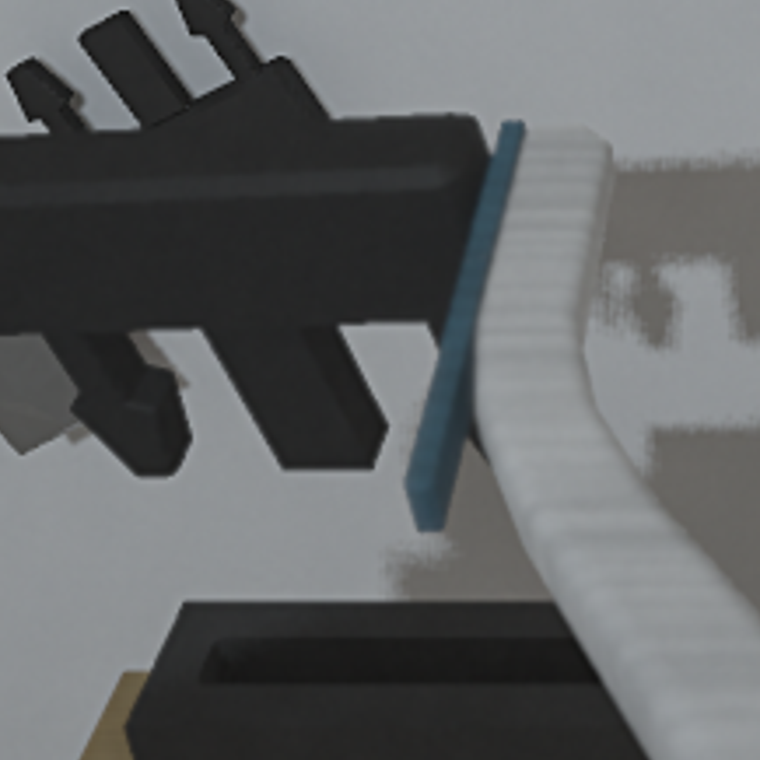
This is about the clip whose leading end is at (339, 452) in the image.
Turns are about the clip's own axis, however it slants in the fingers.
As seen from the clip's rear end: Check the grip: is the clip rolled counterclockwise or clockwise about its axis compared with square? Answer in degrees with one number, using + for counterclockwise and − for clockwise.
-5

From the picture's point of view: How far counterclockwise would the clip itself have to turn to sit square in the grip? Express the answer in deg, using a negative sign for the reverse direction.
5

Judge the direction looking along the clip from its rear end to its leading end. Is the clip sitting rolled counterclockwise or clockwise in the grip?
Clockwise

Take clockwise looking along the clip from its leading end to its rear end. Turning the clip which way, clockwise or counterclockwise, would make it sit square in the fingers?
Clockwise
